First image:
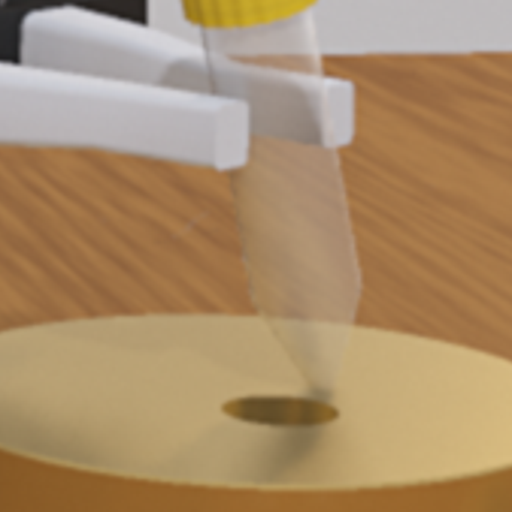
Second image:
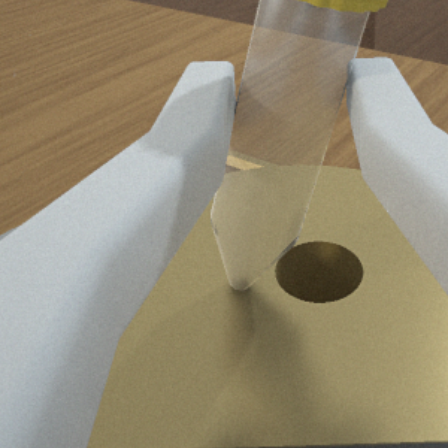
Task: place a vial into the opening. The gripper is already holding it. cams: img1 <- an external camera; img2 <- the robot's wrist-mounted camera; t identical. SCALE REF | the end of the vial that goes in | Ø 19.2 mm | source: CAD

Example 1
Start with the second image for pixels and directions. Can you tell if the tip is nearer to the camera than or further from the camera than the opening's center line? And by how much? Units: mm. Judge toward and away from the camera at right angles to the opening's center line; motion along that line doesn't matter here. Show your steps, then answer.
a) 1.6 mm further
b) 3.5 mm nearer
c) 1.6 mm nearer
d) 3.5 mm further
The second image: tip at (239, 281), opening at (319, 270)
The first image: tip at (323, 384), opening at (280, 410)
Let g be the gap along the axis, d the offset away from the second image's camera, and s the offset to the right in the second image
s ≈ -17.9 mm
In the second image it looks -2.6 mm out along the axis: 0.75 g + 0.66 d + 0.05 s = -2.6
In the first image it looks 5.0 mm out along the axis: 0.97 g - 0.14 d - 0.21 s = 5.0
Solving: g = 0.8 mm, d = -3.5 mm
Final answer: b
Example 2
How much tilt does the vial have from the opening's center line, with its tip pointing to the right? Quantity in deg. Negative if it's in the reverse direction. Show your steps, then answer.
Tip at (239, 281)
50 mm back along its center line: (292, 87)
If it were straight, that would be at (225, 74)
The difference has a component of 66.2 px to the right
At about 5.31 px/mm, that's 66.2 / 5.31 = 12.5 mm
Its tail end leans asin(12.5 / 50) = 14° that way, so its tip points to the left
Final answer: -14
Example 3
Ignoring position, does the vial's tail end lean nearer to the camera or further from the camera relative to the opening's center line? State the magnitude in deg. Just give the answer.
4° nearer
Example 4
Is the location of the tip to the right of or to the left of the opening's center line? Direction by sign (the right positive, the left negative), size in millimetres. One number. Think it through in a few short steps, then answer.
Tip at (239, 281), opening at (319, 270)
Gap along the axis ≈ 0.8 mm
Pushed straight in, it lands at (239, 284)
Its miss has a component of 79.8 px to the left
Scale that way ≈ 4.45 px/mm
Offset = 79.8 / 4.45 = 17.9 mm
Final answer: -17.9
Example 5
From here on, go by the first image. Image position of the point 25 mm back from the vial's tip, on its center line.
(299, 252)
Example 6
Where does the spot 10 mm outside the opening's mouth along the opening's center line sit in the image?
(281, 353)
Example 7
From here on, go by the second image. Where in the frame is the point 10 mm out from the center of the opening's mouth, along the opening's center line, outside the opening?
(318, 234)
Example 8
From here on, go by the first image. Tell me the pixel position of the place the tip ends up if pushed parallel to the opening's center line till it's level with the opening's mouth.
(323, 388)
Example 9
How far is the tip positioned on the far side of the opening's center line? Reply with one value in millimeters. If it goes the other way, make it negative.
16.7
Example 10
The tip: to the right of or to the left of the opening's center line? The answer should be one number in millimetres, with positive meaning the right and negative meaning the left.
7.3
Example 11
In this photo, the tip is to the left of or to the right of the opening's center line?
Right
